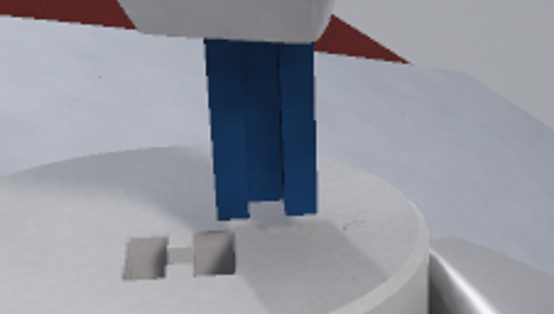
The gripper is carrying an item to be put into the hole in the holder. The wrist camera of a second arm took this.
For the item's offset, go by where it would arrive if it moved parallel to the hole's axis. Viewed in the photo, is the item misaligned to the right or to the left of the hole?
Right

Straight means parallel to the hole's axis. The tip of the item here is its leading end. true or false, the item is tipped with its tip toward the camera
false

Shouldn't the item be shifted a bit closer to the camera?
Yes

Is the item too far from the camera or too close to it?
Too far from the camera, by 6.1 mm.

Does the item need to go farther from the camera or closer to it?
Closer to the camera, by 6.1 mm.
